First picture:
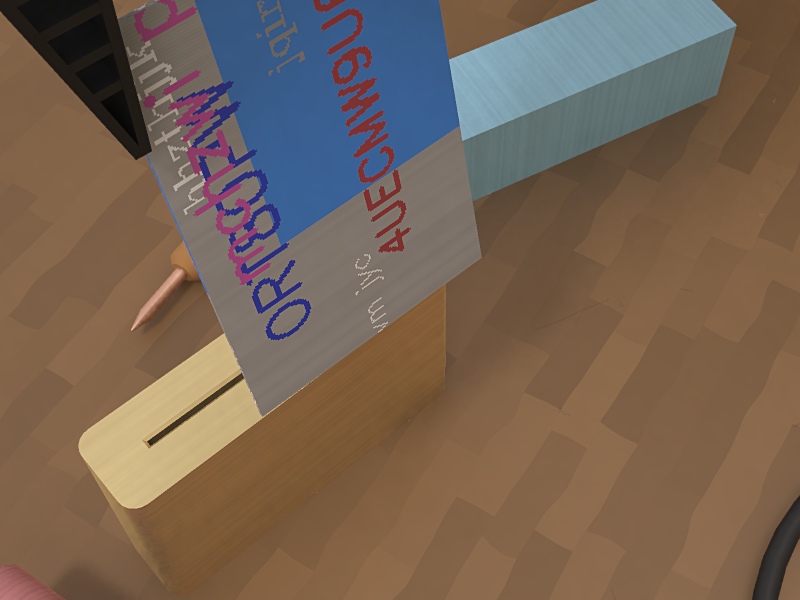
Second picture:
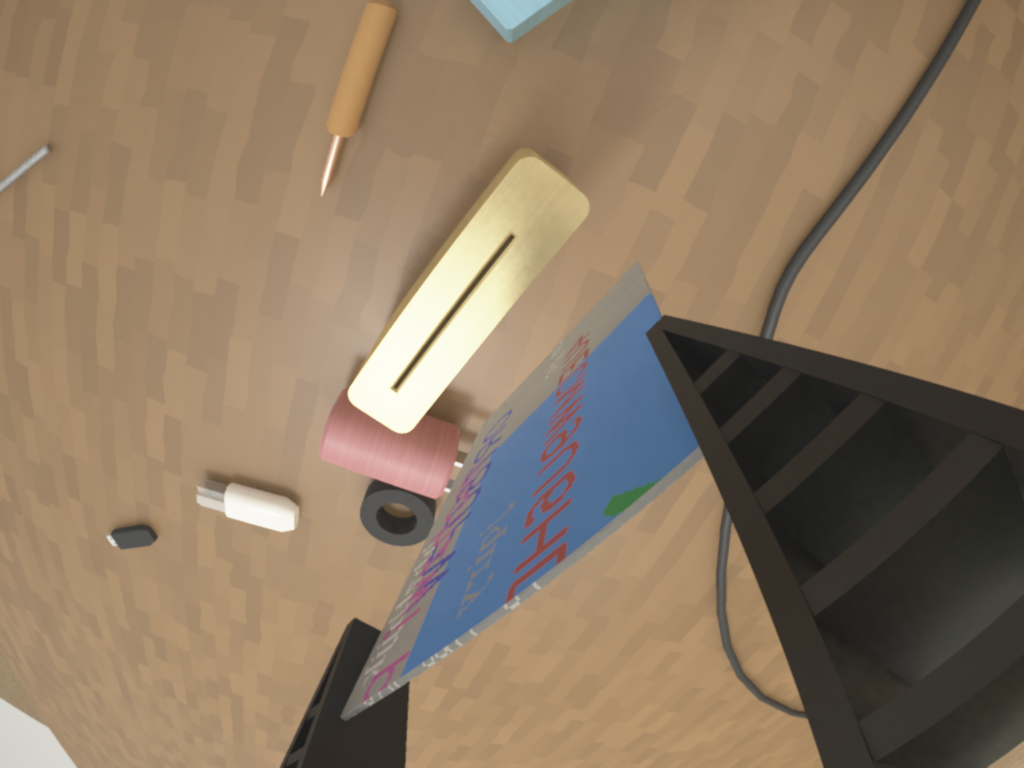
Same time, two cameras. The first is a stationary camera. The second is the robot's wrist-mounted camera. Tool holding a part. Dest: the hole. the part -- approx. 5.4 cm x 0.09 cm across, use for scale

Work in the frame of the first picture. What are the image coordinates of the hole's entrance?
[255, 364]
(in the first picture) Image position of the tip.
[375, 333]
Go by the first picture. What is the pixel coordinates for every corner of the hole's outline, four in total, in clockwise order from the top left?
[150, 437], [349, 292], [353, 296], [153, 441]
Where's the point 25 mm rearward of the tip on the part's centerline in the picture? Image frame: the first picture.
[349, 244]
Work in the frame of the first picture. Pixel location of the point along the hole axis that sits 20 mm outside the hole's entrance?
[242, 312]
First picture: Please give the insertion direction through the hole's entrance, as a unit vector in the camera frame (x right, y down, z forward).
[0.03, 0.56, 0.83]
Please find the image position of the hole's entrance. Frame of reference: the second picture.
[449, 316]
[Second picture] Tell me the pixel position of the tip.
[556, 348]
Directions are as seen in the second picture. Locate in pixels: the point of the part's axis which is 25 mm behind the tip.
[545, 388]
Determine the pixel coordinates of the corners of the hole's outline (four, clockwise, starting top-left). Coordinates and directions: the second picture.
[508, 237], [513, 240], [398, 388], [394, 385]
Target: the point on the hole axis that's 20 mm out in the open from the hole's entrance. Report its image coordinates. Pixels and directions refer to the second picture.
[440, 347]
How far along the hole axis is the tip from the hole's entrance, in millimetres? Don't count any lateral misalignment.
20 mm
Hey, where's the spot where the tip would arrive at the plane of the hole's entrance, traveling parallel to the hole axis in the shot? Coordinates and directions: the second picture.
[550, 318]
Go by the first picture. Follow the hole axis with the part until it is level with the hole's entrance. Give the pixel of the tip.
[379, 385]
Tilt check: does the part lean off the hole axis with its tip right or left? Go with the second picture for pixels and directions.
Right
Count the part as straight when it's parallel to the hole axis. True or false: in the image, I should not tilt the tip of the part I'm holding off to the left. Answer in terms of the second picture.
False
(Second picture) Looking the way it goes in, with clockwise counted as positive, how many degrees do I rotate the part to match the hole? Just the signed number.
-1.6
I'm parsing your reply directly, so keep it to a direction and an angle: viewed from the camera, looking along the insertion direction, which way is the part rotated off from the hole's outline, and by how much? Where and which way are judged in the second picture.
clockwise 1.6°
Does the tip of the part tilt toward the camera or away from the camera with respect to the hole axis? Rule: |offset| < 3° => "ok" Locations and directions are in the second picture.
Away
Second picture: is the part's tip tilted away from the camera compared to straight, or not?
yes
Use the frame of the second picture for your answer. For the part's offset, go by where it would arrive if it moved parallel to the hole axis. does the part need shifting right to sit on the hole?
no
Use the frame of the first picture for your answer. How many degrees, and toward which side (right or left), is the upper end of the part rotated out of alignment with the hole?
6.4° to the left
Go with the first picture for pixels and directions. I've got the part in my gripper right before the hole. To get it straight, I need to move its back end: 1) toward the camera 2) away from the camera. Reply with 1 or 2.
1
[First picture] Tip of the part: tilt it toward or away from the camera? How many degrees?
Away, 8.9°
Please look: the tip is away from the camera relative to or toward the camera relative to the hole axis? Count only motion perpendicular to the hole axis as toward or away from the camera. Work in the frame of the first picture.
Toward
